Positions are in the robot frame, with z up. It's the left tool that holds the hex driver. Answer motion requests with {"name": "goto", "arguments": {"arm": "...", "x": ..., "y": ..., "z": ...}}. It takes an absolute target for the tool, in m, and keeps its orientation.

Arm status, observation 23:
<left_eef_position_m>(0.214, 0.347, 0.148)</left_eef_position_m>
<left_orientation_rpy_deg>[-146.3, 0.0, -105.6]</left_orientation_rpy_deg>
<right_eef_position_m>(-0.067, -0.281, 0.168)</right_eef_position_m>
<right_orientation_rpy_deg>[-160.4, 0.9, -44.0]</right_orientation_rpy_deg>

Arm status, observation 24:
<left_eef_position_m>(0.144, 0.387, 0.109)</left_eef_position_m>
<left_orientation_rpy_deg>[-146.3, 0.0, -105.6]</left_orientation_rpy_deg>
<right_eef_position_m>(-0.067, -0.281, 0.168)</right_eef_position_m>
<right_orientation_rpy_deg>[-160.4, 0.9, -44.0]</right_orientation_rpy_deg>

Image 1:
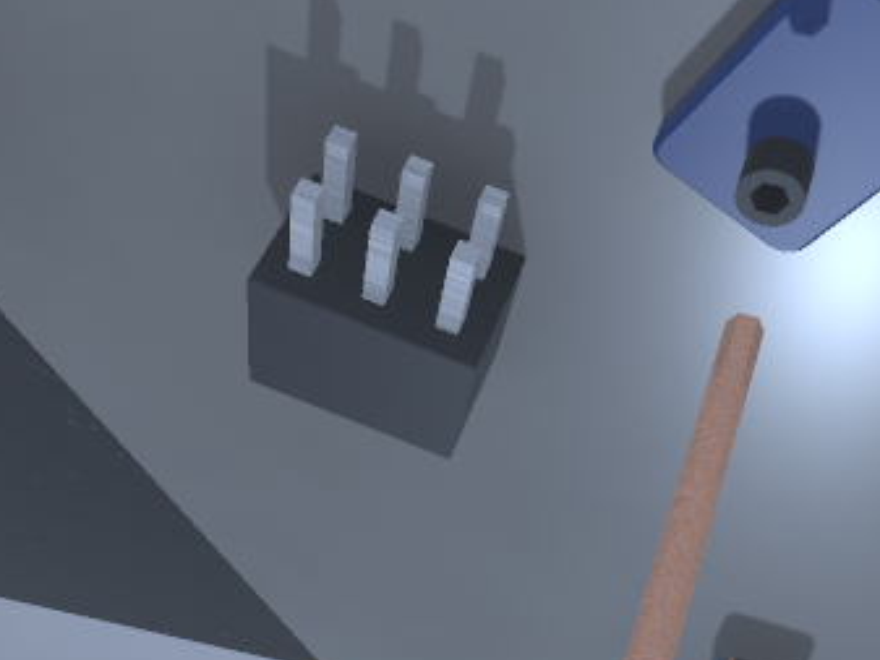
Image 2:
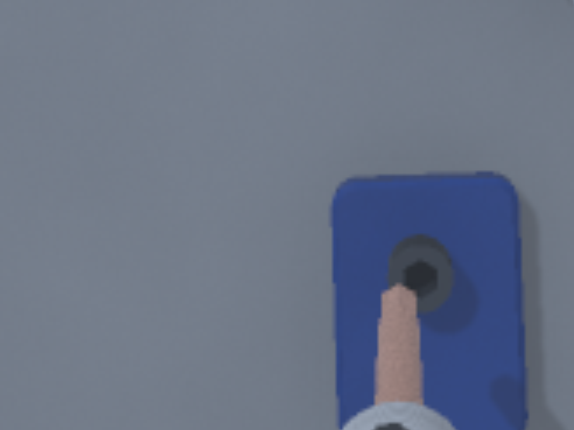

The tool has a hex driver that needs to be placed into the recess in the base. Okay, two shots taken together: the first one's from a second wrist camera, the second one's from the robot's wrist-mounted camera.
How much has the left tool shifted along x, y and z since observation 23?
(-0.070, 0.040, -0.039)

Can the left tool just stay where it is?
{"name": "goto", "arguments": {"arm": "left", "x": 0.144, "y": 0.387, "z": 0.109}}
